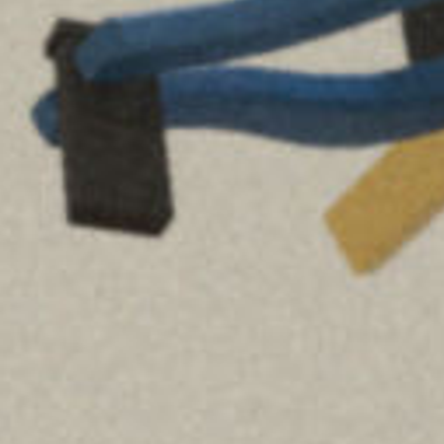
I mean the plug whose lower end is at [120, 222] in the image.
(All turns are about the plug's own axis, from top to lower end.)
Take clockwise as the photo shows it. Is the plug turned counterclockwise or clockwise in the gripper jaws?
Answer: counterclockwise
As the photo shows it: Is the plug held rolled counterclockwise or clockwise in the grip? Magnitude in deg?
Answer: counterclockwise, 7.2°
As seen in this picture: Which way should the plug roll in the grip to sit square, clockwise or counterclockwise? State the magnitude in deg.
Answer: clockwise, 7.2°
